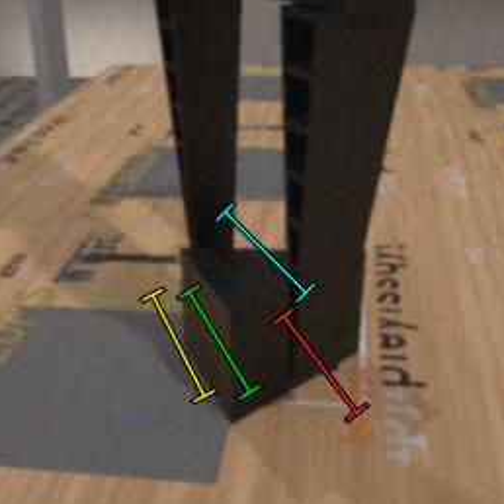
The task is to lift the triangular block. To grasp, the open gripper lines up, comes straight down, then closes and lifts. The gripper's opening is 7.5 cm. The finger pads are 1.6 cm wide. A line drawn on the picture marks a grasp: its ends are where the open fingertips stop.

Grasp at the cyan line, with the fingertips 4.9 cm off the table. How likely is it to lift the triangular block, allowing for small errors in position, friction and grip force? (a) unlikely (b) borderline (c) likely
a
